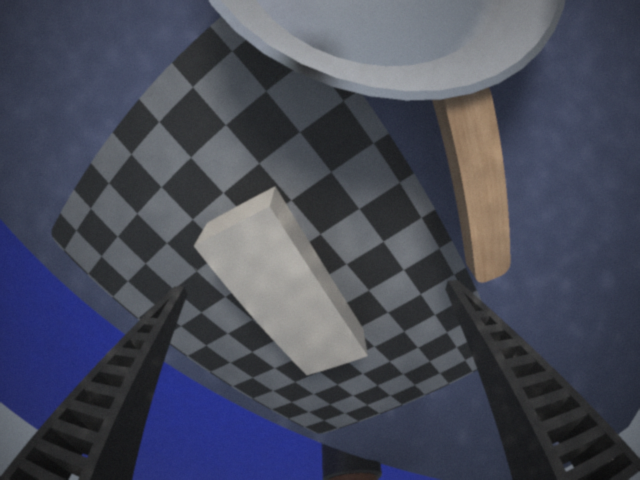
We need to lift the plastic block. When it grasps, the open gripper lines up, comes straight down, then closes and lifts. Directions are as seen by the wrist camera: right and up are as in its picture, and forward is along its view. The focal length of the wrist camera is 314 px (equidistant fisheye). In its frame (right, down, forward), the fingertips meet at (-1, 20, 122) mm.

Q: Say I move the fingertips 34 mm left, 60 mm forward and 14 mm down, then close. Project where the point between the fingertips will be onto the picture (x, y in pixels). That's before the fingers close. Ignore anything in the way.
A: (259, 296)

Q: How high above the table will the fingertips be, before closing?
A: 14 mm

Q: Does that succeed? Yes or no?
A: Yes

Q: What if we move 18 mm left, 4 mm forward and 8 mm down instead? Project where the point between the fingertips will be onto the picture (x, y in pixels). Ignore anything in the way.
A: (271, 308)

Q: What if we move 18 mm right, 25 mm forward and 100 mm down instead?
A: (349, 453)

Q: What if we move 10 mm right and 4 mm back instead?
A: (341, 292)

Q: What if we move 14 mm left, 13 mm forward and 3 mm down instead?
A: (285, 293)
